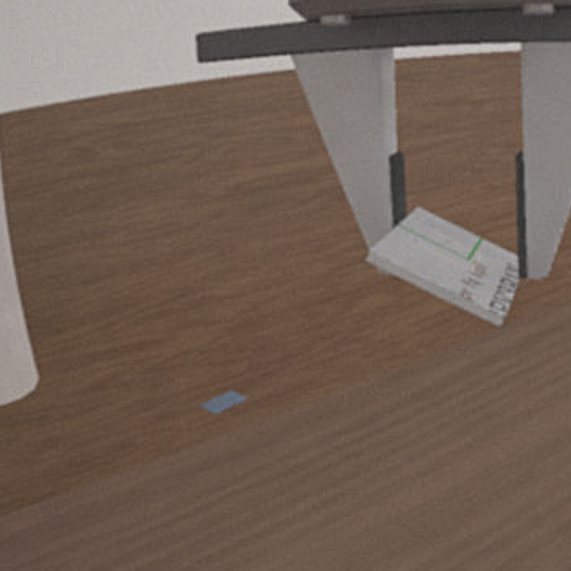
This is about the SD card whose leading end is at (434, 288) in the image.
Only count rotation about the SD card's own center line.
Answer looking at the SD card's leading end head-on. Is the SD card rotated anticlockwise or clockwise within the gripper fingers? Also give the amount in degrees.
clockwise, 27°
